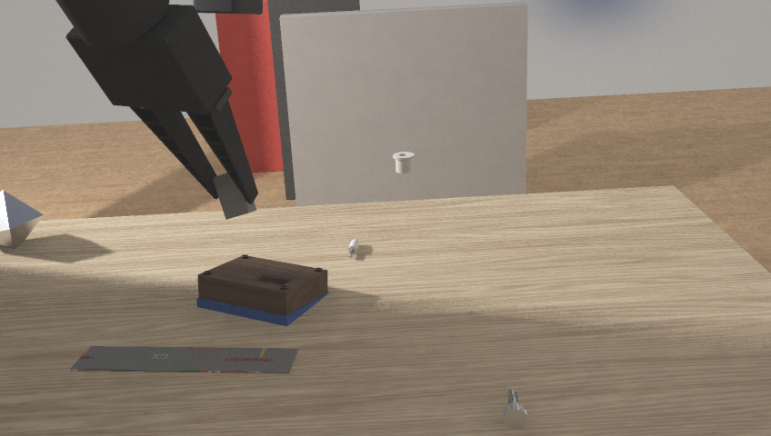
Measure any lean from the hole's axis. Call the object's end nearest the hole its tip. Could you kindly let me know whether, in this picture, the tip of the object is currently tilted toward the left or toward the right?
The tip is tilted toward the right.
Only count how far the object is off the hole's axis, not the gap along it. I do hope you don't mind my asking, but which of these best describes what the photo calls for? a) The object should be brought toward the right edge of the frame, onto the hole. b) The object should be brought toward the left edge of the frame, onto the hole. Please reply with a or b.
a
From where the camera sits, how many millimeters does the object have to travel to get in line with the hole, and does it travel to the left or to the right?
22 mm, to the right
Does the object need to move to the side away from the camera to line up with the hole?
No
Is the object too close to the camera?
No.
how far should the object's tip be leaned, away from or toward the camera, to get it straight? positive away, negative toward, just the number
+13°
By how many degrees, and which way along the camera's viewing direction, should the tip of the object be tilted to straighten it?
13° away from the camera
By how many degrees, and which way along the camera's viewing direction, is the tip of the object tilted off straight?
13° toward the camera
